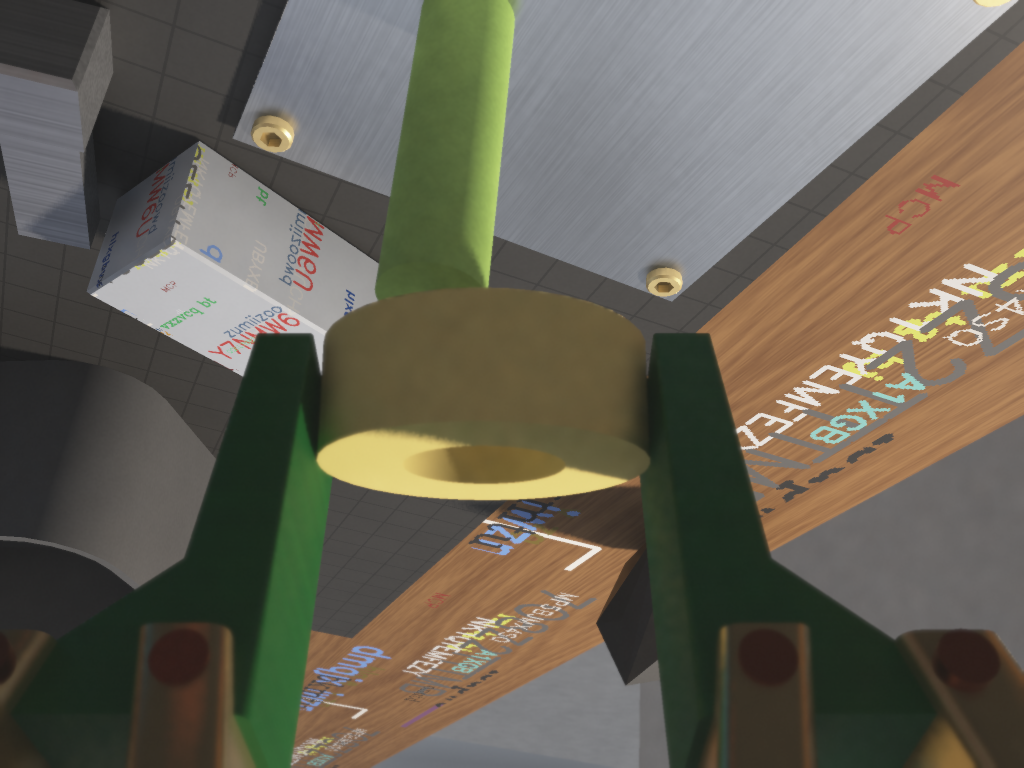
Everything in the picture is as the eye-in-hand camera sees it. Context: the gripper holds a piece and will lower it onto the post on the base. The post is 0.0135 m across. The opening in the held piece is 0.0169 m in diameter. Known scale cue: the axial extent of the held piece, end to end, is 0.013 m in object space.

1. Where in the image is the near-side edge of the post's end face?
(433, 262)

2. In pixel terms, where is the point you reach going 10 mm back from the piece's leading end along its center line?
(484, 438)

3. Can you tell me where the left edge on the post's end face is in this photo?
(374, 289)

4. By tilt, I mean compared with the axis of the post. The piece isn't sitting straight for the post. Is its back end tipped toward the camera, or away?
Away

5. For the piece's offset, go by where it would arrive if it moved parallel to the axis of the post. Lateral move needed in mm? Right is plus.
-7 mm

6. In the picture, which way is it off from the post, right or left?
right

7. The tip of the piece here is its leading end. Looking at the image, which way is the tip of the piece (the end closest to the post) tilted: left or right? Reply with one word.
left

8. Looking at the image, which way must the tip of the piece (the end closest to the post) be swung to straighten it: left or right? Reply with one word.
right

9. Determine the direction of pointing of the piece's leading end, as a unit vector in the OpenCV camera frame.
[0.00, -0.95, 0.31]

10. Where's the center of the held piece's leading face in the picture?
(485, 348)

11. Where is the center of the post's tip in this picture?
(430, 296)

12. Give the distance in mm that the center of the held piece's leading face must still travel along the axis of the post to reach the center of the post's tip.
12 mm

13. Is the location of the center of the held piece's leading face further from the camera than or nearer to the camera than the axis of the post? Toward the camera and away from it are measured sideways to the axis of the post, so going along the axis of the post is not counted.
Nearer

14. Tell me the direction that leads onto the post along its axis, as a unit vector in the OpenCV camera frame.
[0.07, -0.86, 0.51]

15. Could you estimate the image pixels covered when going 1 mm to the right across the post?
8.3

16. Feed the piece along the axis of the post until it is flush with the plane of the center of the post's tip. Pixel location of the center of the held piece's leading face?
(494, 257)

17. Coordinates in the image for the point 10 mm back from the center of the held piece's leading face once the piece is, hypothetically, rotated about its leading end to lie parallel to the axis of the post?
(477, 430)
